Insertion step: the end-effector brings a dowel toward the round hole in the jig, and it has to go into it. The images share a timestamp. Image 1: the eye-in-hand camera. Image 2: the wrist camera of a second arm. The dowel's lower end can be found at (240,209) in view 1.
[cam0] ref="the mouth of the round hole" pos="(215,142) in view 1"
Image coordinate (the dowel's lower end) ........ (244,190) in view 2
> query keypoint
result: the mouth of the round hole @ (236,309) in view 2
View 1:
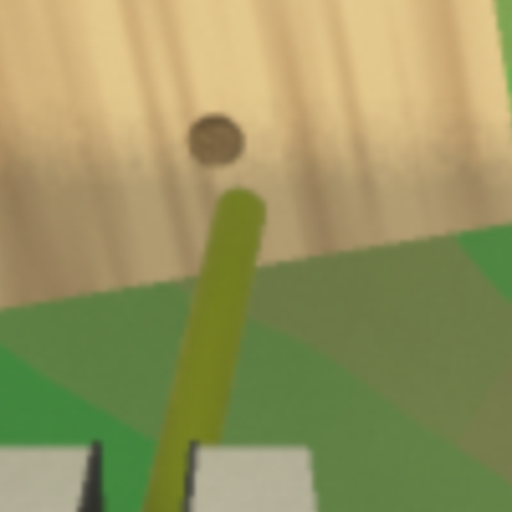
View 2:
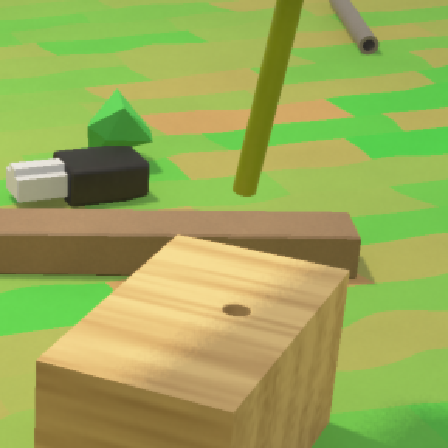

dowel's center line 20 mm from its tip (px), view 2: (267,92)
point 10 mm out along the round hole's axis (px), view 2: (241,260)
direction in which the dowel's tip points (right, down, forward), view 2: [-0.07, 0.77, 0.63]
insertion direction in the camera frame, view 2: [0.01, 0.88, 0.48]
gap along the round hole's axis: 2.2 cm
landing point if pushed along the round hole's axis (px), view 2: (233,299)
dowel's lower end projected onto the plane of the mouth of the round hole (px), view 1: (251,114)
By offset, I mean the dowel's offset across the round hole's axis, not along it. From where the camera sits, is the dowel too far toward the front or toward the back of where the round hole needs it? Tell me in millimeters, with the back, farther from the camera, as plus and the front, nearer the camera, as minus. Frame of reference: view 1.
-3 mm
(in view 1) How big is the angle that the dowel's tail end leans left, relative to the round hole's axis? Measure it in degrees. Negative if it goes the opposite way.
3
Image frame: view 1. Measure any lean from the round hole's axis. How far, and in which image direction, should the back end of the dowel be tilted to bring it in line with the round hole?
3° to the right
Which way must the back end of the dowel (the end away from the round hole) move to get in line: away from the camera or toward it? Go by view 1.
Toward it
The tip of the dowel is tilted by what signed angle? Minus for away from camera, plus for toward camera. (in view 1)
+11°
